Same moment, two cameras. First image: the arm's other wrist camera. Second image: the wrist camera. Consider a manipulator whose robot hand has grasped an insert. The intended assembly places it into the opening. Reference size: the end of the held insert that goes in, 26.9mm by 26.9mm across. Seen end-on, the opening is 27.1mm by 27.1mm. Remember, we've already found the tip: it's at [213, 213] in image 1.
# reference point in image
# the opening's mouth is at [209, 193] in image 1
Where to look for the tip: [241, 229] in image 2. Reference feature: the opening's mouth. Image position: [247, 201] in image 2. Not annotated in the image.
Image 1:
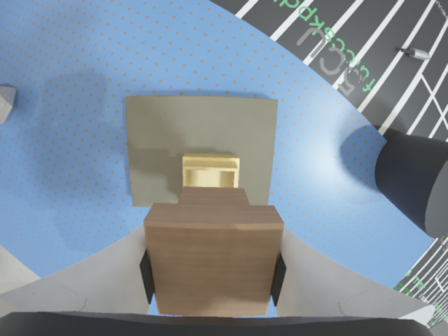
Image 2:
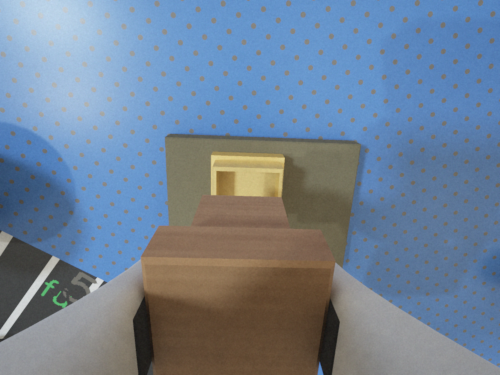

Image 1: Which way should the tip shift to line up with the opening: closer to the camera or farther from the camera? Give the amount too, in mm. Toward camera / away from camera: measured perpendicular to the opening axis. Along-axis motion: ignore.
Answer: Farther, 1.0 mm

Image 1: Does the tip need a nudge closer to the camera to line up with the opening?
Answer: No

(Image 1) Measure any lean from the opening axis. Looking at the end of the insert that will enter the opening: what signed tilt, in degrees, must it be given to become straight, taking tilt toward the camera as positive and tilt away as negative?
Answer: 3°

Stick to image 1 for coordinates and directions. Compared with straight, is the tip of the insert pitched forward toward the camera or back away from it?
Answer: The tip is pitched back away from the camera.

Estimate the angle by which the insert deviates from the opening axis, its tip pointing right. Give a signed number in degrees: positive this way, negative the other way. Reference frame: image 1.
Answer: 0

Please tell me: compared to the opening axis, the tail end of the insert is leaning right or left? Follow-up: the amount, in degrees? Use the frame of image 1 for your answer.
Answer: 0°
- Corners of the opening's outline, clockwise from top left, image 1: [185, 169], [234, 171], [232, 214], [186, 213]
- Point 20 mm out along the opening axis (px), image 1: [208, 209]
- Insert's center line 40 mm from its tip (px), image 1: [213, 267]
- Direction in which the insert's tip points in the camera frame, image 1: [-0.04, -0.25, 0.97]
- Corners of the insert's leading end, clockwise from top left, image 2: [204, 195], [279, 197], [274, 261], [205, 259]
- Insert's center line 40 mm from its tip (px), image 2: [237, 315]
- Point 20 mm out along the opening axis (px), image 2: [247, 220]
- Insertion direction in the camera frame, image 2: [-0.03, -0.30, 0.95]
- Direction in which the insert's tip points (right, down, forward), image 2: [-0.02, -0.34, 0.94]
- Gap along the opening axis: 26.1 mm
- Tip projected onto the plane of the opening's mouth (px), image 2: [241, 203]
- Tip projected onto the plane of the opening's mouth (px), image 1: [213, 191]

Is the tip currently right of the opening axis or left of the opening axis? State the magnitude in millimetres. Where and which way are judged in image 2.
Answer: Left, 2.4 mm

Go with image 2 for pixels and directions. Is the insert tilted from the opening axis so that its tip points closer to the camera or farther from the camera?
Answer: Closer
